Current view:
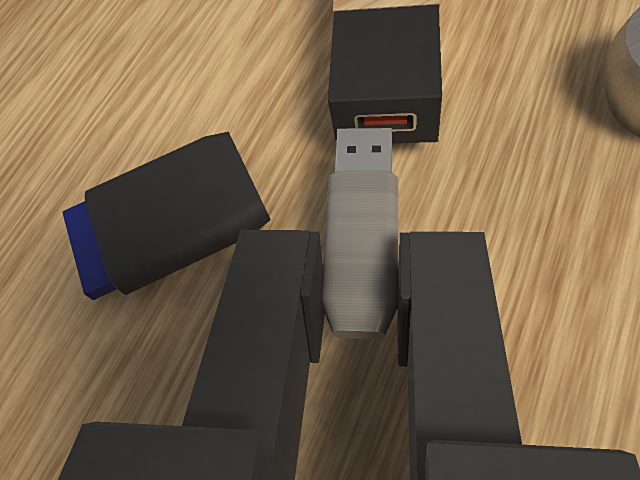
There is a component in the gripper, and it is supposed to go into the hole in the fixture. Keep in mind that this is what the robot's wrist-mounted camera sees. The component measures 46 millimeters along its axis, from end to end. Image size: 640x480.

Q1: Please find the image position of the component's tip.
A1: (364, 133)
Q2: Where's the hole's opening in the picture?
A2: (385, 122)
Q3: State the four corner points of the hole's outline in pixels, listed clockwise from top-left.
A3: (356, 116), (413, 114), (413, 128), (358, 130)
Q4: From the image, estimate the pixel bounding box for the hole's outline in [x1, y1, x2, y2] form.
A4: [356, 114, 413, 130]
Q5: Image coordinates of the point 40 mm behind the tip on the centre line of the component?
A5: (359, 305)
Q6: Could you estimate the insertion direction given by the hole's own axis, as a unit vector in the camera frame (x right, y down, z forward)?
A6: [0.06, -0.90, 0.43]
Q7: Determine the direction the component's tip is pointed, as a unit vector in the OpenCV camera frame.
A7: [0.06, -0.90, 0.43]
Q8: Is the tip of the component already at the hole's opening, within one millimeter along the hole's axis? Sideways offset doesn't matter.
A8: no
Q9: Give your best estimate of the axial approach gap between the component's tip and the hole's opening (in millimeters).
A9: 4.0 mm
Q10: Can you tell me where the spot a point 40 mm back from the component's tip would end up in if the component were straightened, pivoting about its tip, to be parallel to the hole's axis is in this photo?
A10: (358, 305)
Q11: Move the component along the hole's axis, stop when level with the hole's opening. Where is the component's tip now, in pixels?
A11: (365, 119)
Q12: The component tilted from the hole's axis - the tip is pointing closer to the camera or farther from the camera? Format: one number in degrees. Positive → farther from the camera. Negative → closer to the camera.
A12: 0
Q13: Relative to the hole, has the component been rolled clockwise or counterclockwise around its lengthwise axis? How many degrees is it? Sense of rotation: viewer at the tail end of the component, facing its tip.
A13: clockwise, 2°
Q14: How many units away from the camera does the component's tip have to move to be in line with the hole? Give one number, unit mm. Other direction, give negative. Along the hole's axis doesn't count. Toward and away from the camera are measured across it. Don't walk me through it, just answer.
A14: +1.3
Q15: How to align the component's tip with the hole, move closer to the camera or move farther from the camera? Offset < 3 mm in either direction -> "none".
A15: none
